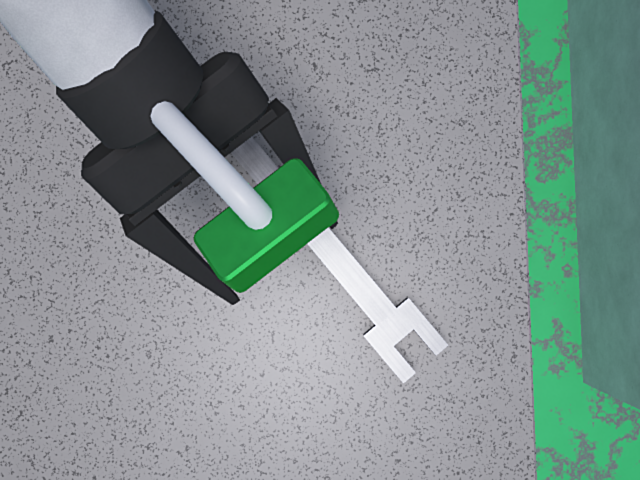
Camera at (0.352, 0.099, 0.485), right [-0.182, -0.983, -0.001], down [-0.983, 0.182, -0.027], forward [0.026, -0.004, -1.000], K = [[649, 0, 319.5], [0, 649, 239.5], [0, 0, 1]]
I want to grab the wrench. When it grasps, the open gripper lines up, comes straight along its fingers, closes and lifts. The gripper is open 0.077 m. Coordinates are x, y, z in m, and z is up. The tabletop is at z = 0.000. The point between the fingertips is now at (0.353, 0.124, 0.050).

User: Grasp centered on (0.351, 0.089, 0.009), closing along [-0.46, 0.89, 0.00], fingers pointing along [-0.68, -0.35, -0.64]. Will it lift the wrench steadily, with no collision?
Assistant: Yes.
